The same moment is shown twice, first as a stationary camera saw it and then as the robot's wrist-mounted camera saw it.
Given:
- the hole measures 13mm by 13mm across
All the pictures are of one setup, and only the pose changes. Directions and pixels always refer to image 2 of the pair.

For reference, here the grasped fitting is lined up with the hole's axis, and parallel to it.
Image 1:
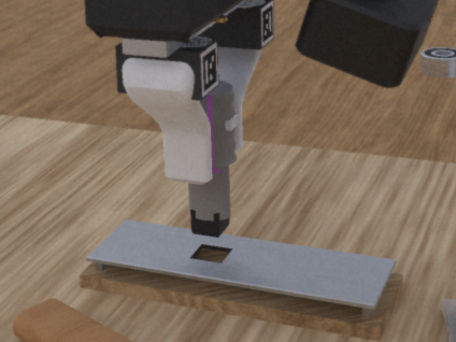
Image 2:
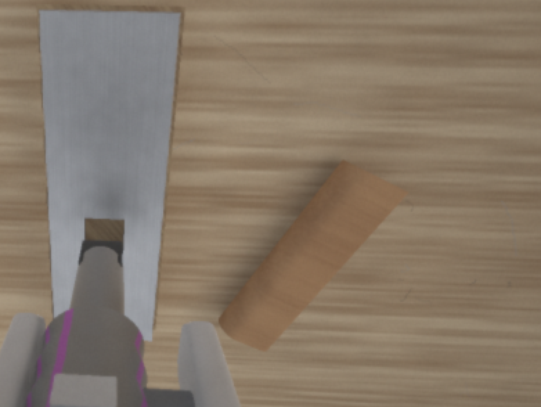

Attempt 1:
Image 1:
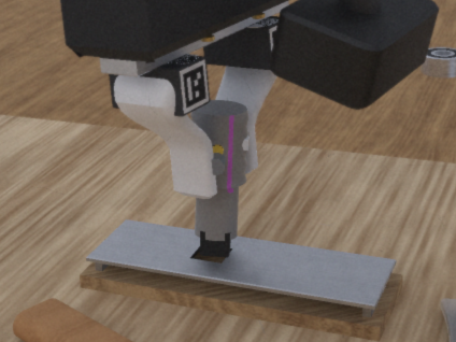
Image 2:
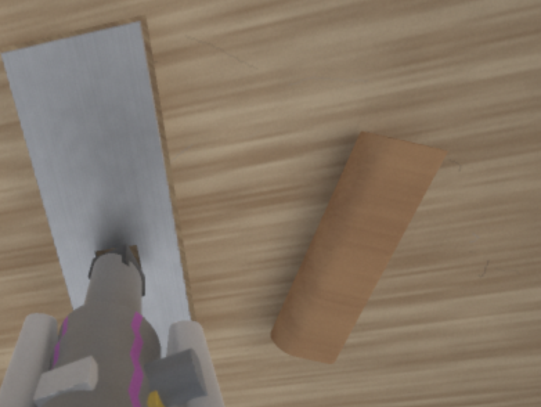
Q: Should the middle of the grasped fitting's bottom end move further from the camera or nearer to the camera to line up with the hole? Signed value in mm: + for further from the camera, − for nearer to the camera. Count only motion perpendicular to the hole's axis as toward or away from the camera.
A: 1.7
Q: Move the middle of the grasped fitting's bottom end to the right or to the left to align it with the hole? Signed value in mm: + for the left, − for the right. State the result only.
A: -0.2
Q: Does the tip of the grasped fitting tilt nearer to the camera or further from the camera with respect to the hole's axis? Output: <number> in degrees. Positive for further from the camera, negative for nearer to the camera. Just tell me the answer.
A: 2.4
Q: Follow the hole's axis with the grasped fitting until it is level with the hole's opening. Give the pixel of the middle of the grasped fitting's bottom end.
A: [119, 261]
